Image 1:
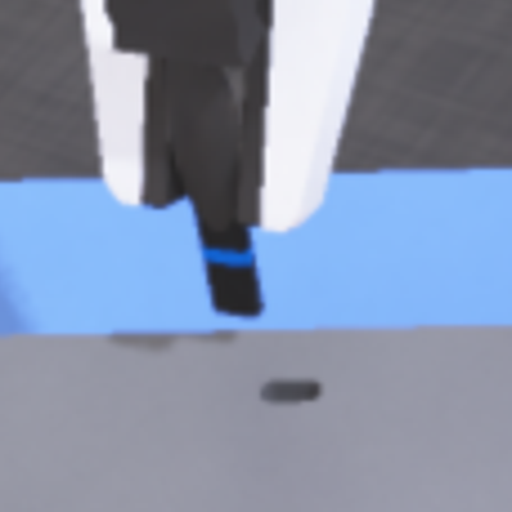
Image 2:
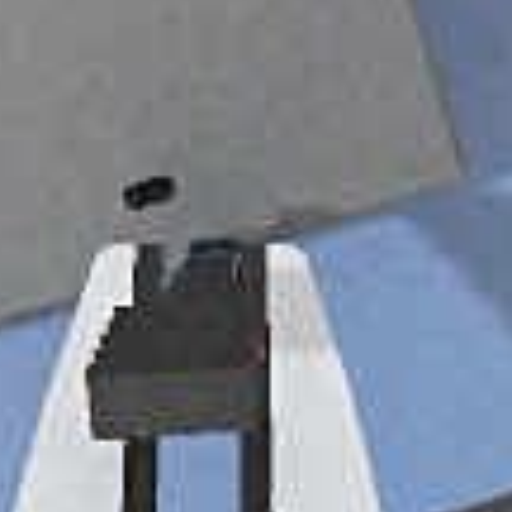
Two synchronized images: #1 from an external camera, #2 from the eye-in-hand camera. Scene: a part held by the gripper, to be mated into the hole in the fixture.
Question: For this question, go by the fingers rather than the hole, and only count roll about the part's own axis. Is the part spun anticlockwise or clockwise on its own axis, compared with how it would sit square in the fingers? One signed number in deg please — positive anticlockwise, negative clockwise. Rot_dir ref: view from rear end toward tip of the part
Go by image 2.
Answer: 5
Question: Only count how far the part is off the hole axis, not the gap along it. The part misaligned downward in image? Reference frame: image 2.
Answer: Yes
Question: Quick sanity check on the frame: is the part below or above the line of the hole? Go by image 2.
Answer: Below
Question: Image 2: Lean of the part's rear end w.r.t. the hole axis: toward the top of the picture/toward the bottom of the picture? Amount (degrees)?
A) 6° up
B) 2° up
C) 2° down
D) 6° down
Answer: B
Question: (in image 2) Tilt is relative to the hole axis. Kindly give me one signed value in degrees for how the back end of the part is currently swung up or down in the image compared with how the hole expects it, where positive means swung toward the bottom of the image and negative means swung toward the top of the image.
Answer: -2°
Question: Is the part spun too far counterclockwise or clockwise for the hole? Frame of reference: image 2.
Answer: Clockwise
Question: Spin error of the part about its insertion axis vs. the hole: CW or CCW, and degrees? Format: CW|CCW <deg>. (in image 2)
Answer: CW 13
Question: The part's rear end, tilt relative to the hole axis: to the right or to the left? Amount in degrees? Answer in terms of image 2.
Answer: Left, 1°
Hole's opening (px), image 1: (291, 391)
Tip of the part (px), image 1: (238, 308)
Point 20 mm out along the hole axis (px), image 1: (260, 225)
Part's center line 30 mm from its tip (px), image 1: (192, 63)
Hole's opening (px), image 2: (149, 193)
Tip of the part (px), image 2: (213, 248)
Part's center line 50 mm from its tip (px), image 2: (173, 391)
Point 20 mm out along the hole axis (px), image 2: (134, 240)
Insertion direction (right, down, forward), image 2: [0.03, -0.08, 1.00]
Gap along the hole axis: 4.1 mm
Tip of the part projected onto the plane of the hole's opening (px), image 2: (214, 238)
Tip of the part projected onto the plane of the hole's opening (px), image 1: (244, 341)
